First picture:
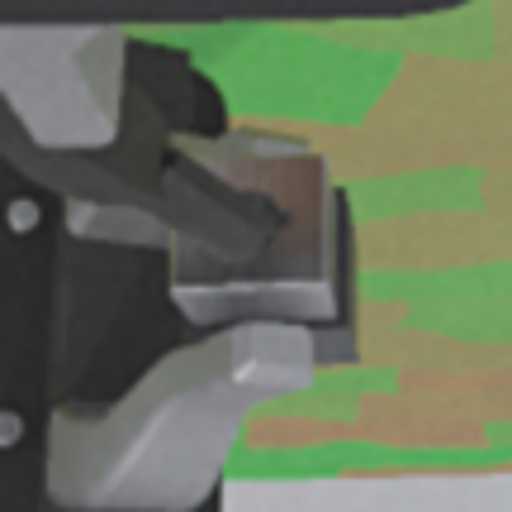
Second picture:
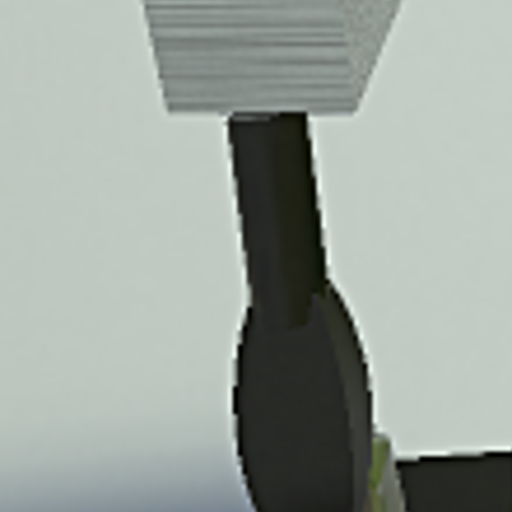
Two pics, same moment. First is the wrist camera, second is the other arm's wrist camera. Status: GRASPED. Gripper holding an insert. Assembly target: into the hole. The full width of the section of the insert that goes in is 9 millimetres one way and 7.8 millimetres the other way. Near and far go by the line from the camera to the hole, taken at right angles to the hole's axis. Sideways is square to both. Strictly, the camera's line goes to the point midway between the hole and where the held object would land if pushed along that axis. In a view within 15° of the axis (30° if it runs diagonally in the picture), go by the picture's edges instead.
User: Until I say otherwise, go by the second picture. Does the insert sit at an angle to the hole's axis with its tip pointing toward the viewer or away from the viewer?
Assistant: Away
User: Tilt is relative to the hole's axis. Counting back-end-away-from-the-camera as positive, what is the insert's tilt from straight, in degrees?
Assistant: -25 degrees
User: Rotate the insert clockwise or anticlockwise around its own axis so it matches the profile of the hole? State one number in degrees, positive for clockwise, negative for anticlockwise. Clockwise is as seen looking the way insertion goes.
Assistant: -1
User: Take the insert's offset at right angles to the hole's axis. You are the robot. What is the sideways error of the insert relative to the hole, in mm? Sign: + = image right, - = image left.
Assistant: -3.4 mm
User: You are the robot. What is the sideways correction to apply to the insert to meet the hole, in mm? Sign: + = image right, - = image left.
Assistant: +3.4 mm
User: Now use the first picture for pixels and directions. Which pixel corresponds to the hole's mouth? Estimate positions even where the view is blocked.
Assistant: [249, 220]
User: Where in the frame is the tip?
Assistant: [242, 233]
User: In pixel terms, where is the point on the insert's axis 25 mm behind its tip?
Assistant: [120, 153]
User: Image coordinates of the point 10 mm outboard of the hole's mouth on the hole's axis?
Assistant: [239, 196]
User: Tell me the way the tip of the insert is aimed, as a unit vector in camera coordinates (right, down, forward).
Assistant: [0.40, 0.46, 0.79]
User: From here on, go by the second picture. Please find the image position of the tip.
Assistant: [266, 111]
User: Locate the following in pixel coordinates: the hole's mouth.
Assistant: [293, 55]
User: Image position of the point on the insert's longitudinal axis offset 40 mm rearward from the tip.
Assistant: [315, 487]
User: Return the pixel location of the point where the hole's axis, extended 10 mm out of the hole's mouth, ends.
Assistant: [306, 135]
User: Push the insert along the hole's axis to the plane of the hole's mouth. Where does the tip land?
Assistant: [256, 55]
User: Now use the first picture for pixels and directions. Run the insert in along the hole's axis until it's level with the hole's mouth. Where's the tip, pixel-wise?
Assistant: [249, 248]
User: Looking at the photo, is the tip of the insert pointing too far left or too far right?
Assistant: It's pointing too far right.
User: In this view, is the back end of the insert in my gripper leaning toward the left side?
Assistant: Yes
